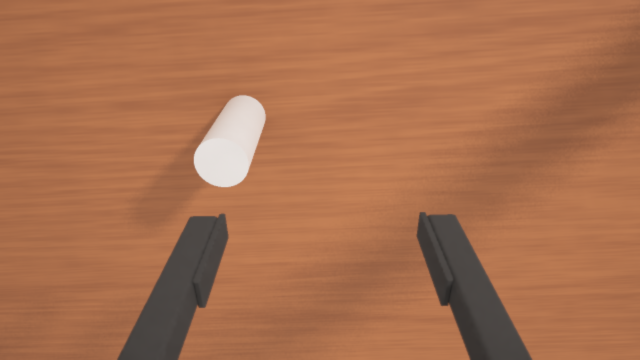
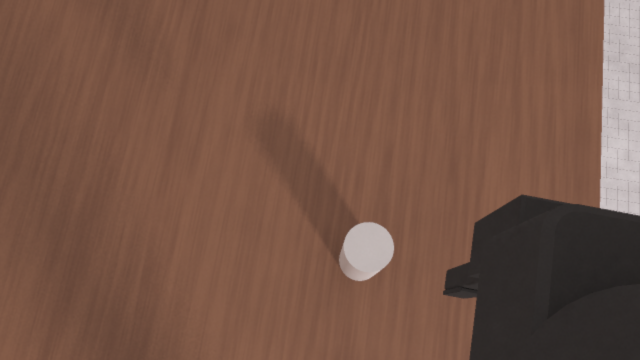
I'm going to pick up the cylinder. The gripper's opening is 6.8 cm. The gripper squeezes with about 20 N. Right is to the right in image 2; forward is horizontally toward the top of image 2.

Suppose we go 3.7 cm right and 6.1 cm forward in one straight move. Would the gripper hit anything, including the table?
No.
